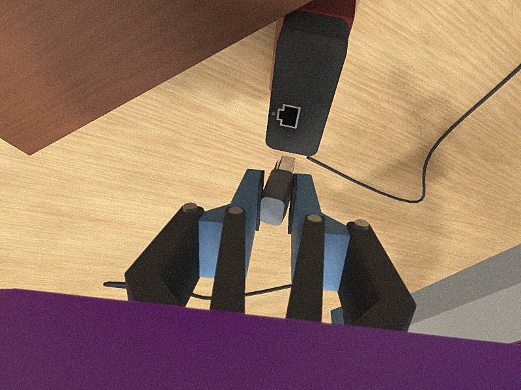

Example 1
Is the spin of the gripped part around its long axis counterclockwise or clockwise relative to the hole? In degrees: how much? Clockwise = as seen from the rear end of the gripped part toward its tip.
counterclockwise, 3 degrees

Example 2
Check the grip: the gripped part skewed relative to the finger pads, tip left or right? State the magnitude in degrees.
right, 9 degrees

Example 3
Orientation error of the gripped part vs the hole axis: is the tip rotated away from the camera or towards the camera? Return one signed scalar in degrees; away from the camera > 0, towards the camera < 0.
12

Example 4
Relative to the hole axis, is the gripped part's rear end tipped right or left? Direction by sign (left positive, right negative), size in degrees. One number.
4

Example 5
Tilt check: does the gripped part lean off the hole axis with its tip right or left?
right

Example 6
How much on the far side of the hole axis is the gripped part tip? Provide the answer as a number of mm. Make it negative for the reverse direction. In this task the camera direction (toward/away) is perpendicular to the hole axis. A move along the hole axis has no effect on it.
12

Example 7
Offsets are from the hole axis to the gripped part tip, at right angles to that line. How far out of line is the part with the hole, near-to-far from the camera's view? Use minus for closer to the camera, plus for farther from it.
+12 mm
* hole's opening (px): (289, 116)
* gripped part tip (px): (287, 166)
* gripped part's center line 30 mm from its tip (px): (274, 204)
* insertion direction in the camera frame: [0.21, -0.78, 0.60]
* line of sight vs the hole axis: 40 degrees
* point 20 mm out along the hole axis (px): (283, 143)
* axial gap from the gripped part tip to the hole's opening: 22 mm
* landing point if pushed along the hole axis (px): (294, 136)
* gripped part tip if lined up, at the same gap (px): (282, 146)
